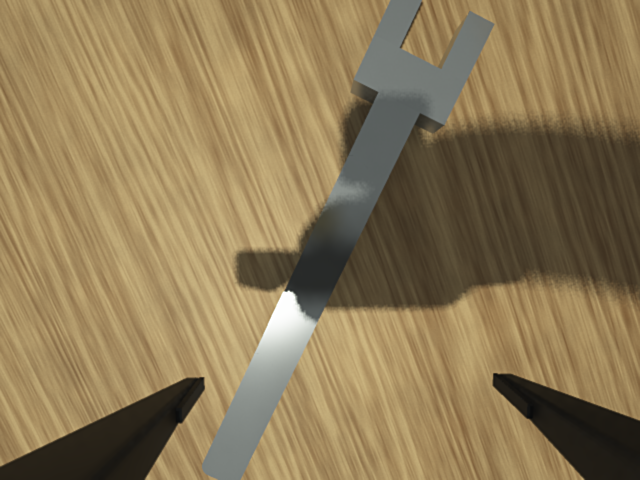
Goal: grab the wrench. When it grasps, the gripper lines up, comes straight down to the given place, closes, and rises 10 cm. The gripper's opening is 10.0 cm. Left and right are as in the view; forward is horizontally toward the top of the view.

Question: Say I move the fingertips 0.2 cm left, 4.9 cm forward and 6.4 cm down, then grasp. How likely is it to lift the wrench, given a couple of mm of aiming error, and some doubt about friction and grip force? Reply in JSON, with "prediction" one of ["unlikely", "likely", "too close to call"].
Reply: {"prediction": "too close to call"}

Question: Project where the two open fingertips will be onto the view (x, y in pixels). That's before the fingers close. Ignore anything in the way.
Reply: (246, 232) and (420, 231)
